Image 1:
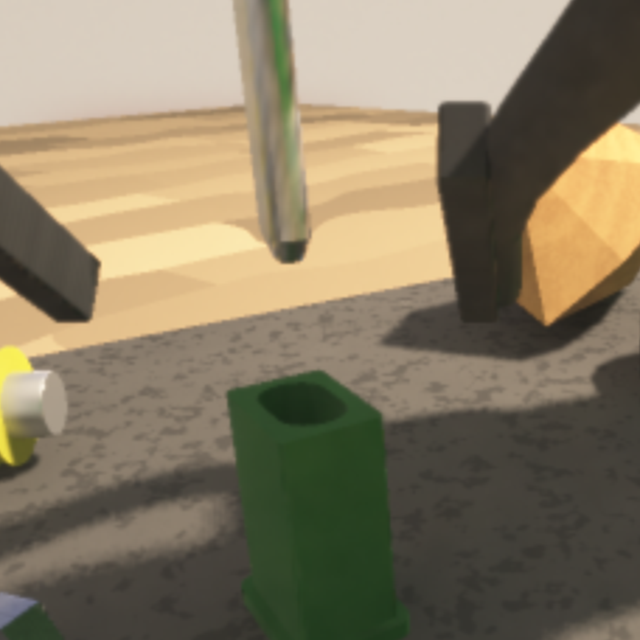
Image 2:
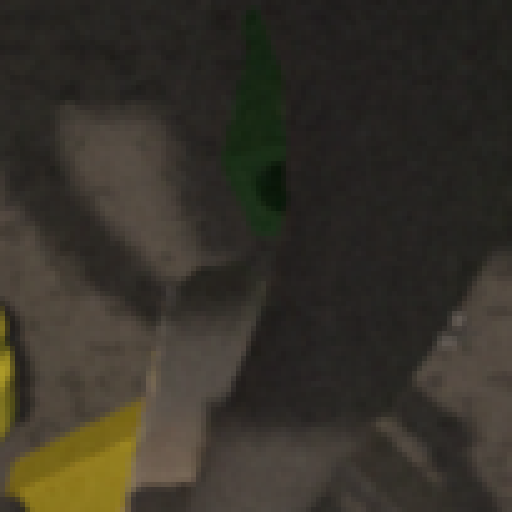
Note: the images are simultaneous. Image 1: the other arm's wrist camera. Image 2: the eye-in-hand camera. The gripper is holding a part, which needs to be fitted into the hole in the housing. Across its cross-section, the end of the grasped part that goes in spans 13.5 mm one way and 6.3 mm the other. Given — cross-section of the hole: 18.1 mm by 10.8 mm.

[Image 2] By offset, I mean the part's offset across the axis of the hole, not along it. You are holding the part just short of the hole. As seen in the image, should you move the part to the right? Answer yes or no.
Yes
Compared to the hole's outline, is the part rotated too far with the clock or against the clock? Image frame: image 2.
with
